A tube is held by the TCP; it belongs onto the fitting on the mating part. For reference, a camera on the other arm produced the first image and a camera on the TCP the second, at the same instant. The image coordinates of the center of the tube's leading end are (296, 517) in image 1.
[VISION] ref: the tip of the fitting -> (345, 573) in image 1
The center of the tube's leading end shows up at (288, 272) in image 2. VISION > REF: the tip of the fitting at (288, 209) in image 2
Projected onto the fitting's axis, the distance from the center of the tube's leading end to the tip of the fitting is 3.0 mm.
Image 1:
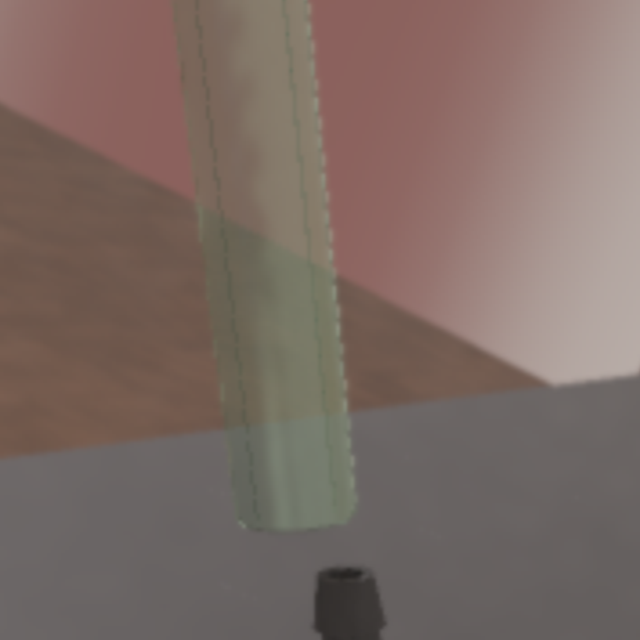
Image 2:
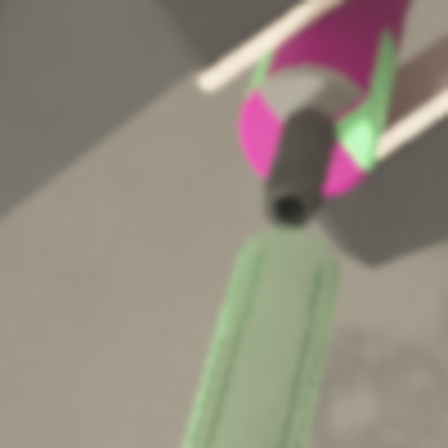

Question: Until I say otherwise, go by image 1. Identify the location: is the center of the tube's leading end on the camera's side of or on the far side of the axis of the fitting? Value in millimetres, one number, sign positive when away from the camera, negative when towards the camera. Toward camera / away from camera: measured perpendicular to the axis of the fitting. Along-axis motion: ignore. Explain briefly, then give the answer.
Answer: Image 1: leading end at (296, 517), fitting at (345, 573)
Image 2: leading end at (288, 272), fitting at (288, 209)
Let g be the gap along the axis, d the offset away from image 1's camera, and s the offset to the right in image 1
s ≈ -2.6 mm
In image 1 it looks 3.6 mm out along the axis: 0.96 g + 0.3 d = 3.6
In image 2 it looks 4.3 mm out along the axis: 0.42 g + 0.82 d - 0.4 s = 4.3
Solving: g = 3.0 mm, d = 2.4 mm
So: 2.4
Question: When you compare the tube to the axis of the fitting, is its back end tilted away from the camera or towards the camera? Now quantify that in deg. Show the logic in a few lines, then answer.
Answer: If it were straight, the tube would be seen about 74° from end-on
It's seen about 74° from end-on
Its back end leans 74 - 74 = 0°
So: 0°
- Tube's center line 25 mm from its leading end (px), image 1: (248, 80)
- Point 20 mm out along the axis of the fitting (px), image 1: (313, 234)
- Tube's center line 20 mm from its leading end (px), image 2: (256, 404)
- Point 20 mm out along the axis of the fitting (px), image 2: (253, 333)
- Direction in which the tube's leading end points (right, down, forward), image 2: [-0.01, -0.51, 0.86]
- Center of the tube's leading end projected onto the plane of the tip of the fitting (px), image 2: (293, 255)
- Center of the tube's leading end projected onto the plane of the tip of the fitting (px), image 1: (301, 564)
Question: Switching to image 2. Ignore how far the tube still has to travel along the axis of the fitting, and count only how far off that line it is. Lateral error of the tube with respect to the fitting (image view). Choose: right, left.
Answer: Right
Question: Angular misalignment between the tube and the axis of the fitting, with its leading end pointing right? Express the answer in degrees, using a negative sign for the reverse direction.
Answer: 0
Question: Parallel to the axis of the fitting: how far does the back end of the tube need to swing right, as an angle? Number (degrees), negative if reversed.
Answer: 0
